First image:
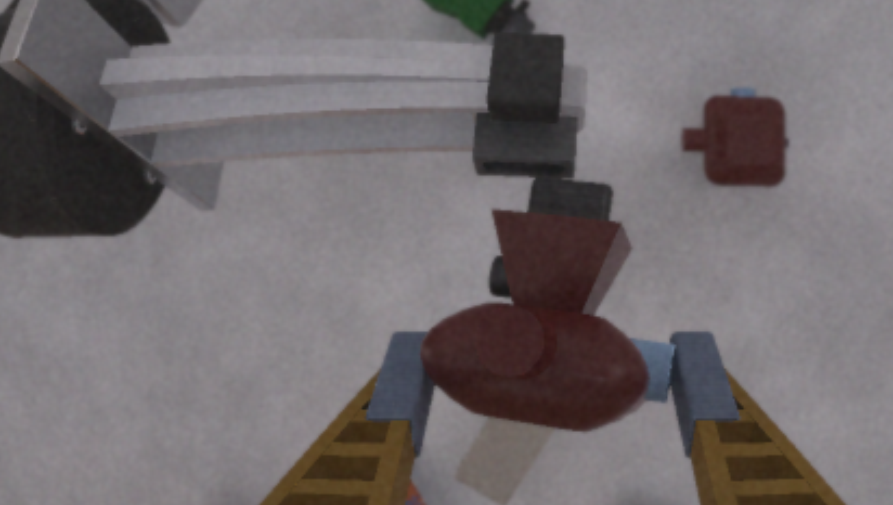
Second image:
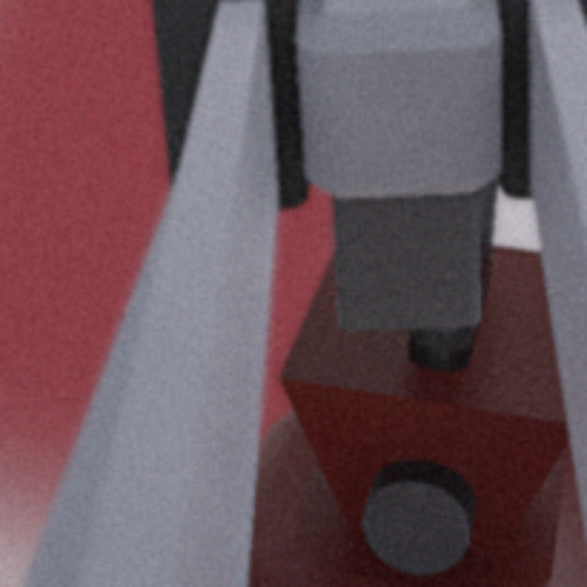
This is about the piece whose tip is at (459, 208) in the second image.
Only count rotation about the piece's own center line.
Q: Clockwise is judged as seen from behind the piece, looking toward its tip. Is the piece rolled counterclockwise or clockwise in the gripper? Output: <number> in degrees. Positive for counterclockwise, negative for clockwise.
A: 12
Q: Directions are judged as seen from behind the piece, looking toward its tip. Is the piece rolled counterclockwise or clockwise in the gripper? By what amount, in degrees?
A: Counterclockwise, 12 degrees
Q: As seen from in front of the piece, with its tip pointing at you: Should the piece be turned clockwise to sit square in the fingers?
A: No
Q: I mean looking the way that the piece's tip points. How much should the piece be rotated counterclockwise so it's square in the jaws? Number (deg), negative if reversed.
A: -12
